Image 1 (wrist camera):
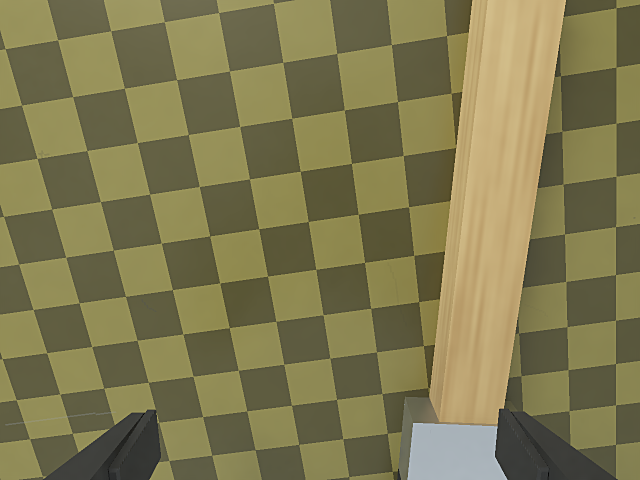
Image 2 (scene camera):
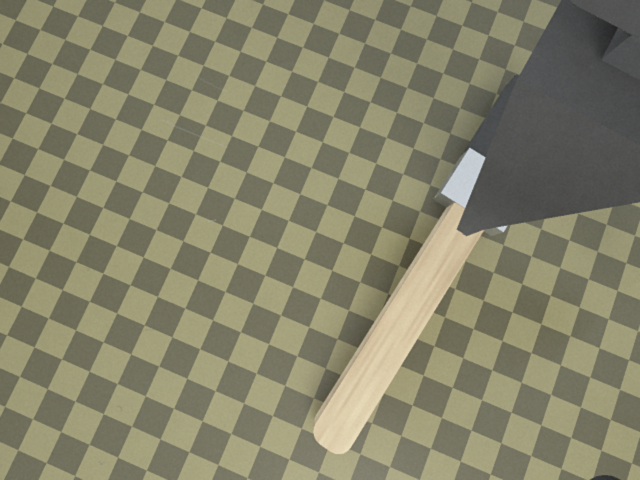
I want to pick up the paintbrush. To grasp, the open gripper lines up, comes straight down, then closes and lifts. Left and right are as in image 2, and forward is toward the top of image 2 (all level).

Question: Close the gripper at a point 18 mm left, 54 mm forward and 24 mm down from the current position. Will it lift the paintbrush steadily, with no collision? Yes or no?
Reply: Yes
